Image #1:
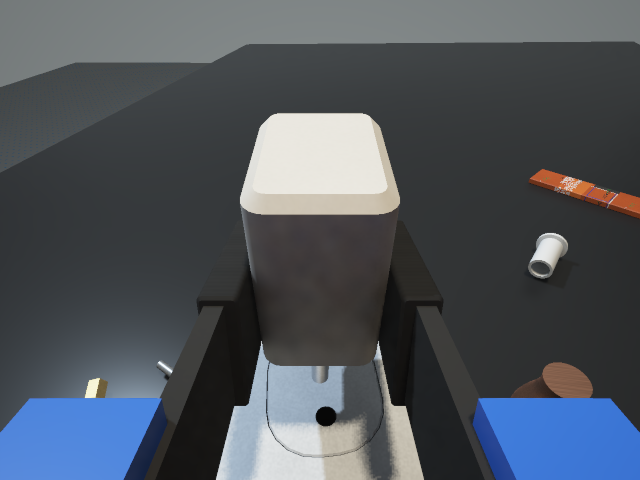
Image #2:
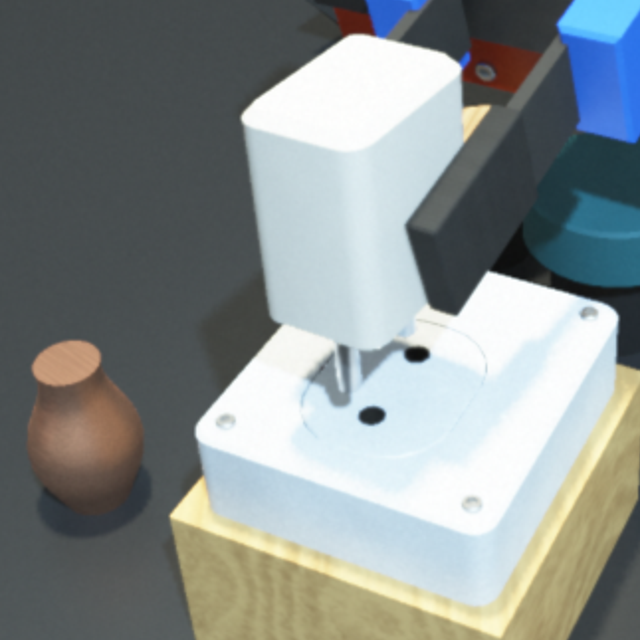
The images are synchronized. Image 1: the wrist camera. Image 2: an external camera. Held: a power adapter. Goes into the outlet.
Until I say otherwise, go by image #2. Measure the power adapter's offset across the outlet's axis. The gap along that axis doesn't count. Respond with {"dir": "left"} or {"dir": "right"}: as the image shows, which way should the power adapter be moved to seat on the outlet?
{"dir": "right"}

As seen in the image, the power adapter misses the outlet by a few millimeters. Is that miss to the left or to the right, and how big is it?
To the left, 2.7 mm

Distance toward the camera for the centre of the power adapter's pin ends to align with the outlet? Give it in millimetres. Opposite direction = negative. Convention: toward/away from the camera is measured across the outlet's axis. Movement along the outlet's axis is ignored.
-4.2

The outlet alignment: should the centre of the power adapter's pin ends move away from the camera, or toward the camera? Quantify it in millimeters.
away, 4.2 mm

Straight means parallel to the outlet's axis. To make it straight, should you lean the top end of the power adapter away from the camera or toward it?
toward

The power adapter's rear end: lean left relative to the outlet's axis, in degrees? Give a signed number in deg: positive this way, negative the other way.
0.5

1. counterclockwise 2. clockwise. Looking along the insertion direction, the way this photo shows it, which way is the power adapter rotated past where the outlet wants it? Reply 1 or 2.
2

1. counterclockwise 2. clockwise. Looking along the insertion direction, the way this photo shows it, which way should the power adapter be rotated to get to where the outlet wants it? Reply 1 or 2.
1

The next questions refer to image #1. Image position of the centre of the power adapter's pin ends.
x=319, y=345

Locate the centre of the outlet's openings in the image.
x=322, y=384

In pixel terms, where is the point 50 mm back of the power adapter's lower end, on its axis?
x=319, y=191

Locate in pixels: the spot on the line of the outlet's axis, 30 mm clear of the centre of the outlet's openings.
x=316, y=310

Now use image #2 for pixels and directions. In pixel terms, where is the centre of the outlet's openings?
x=395, y=384

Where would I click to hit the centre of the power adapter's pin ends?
x=378, y=359

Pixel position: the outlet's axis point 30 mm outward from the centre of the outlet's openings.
x=386, y=264

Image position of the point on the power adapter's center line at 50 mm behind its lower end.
x=357, y=129

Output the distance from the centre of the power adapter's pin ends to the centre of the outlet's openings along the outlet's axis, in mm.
10.7 mm

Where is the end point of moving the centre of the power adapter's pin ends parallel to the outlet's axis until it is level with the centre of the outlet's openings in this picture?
x=382, y=400

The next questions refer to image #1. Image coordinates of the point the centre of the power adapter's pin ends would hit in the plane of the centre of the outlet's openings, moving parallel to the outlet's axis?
x=321, y=368

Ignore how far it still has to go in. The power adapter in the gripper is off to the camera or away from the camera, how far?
Away from the camera, 5.0 mm.

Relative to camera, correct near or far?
Near
